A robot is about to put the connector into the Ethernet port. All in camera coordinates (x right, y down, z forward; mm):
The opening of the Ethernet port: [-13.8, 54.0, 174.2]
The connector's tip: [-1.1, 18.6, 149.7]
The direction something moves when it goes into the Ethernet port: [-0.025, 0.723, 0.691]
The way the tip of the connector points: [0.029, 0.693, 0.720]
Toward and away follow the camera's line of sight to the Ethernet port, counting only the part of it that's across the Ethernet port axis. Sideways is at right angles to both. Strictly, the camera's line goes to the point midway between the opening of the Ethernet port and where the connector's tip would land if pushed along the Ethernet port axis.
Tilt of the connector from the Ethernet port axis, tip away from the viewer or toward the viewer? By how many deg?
2.2° away
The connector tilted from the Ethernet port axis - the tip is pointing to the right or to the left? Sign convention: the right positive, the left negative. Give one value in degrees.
3.2
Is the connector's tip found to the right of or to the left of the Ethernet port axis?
Right
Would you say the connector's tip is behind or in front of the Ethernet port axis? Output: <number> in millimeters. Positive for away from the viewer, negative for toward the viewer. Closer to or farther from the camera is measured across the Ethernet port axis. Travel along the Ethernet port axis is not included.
6.2
